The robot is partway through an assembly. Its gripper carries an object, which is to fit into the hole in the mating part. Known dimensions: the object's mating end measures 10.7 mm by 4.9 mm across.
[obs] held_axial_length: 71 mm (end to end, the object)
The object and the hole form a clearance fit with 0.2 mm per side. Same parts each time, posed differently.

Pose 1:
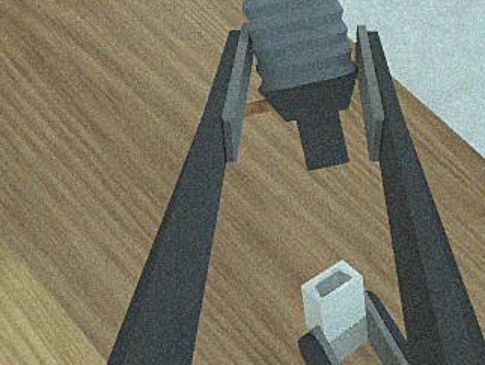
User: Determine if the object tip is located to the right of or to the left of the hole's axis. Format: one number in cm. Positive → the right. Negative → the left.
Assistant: +0.3

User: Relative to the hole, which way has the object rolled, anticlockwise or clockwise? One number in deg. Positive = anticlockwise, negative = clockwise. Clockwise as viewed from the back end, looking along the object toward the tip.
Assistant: -35.8

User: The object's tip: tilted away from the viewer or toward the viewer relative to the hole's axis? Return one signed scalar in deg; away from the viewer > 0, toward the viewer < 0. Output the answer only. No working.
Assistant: -12.3

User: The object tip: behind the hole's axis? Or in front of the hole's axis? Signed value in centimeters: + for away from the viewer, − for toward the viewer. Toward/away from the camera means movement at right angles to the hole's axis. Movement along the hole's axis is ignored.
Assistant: -0.3
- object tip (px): (328, 163)
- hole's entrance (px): (331, 280)

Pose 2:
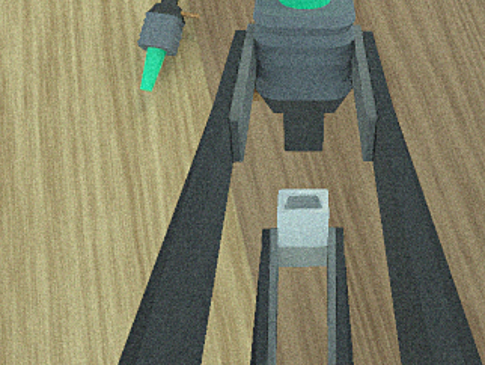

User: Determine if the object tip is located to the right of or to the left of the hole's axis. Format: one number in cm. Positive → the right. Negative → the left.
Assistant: 0.0

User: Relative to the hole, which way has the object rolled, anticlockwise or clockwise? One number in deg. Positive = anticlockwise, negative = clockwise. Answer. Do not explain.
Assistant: 0.0

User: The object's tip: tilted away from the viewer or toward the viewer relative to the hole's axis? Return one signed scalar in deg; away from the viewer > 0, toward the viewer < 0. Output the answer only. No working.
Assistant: 0.0

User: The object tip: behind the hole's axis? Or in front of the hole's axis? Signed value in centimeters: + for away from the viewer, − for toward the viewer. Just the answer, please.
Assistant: 0.0
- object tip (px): (303, 145)
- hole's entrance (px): (303, 200)

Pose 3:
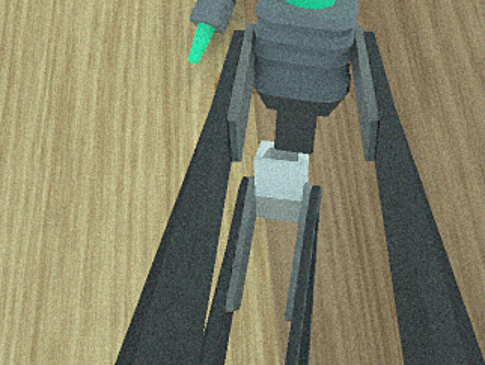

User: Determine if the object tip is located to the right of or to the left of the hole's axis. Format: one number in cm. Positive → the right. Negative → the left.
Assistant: +0.4

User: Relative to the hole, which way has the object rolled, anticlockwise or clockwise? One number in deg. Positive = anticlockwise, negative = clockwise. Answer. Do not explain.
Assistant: +3.2

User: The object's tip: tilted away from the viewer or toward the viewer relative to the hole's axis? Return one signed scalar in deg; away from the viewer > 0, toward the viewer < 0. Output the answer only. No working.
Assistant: +0.5

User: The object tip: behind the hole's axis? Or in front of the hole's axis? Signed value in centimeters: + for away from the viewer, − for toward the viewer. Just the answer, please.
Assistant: -1.1
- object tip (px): (294, 146)
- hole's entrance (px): (281, 152)

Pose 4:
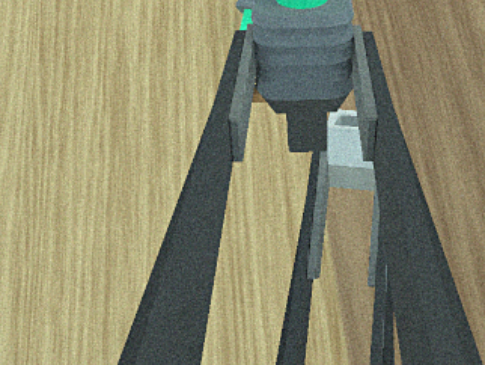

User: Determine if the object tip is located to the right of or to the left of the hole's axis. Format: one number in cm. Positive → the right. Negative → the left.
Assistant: -1.3

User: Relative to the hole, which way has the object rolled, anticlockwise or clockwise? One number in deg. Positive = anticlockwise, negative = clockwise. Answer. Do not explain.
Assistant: +11.9

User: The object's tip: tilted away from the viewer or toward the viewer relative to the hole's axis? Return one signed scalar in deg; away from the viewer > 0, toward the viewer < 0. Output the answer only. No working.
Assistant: +0.2

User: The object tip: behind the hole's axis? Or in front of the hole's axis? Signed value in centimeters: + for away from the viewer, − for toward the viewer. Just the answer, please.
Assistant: -1.3
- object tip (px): (308, 146)
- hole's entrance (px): (353, 119)

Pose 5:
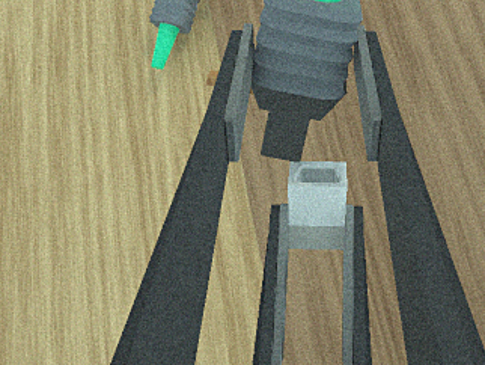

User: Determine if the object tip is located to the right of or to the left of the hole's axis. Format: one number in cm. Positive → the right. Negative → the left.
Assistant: -1.0

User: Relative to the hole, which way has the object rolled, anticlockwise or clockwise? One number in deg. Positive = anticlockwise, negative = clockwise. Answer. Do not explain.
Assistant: -1.0

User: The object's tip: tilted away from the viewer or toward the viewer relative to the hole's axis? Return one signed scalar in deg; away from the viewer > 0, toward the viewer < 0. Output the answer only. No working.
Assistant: -9.6

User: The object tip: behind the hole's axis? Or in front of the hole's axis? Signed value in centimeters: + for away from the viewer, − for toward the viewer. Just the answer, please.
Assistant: +0.5
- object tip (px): (280, 154)
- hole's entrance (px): (317, 173)

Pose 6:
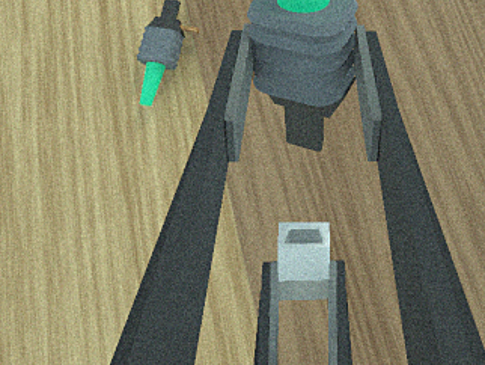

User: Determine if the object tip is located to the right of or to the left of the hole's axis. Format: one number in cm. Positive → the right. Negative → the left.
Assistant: 0.0

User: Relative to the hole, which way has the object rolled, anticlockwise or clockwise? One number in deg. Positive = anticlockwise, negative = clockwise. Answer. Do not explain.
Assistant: -23.5

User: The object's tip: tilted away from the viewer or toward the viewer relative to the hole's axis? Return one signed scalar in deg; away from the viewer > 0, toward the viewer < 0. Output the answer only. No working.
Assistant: +3.2

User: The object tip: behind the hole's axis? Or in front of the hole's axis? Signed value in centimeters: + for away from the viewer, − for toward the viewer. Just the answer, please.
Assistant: +0.8
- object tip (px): (306, 142)
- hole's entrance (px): (304, 234)

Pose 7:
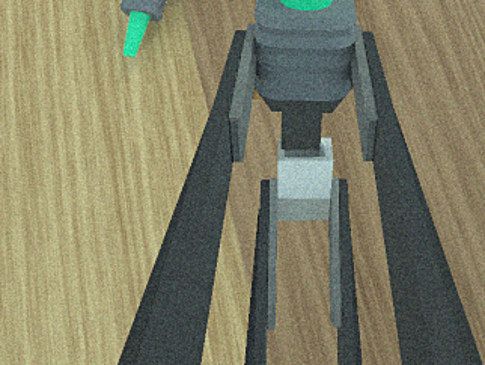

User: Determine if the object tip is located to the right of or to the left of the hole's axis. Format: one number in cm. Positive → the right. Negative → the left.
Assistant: -0.1

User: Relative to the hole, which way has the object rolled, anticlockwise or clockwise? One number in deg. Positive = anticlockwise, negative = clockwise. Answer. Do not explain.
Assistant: -1.6

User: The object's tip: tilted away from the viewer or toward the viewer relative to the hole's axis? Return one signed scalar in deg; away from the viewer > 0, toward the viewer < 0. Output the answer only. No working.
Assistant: 0.0

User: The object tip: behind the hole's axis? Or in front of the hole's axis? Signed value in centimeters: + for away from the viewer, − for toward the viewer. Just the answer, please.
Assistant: 0.0
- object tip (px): (300, 144)
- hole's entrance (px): (305, 149)

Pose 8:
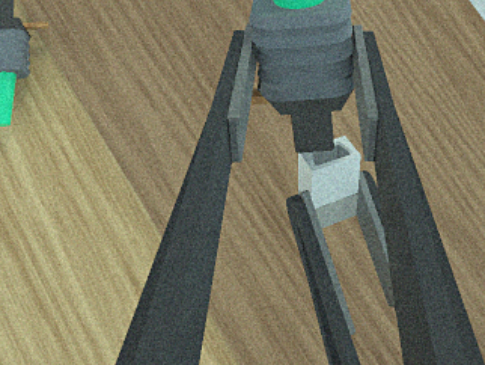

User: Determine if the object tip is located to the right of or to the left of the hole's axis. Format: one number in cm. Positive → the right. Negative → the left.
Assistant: -0.4

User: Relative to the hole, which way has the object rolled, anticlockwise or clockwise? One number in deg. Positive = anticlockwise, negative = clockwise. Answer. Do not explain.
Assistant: -25.1

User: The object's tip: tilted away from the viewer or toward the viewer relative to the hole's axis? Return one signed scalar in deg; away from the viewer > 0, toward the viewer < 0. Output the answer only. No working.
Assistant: -0.4

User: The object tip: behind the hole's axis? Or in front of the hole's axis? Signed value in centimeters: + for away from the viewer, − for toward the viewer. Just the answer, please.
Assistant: 0.0
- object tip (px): (314, 146)
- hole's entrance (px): (329, 152)
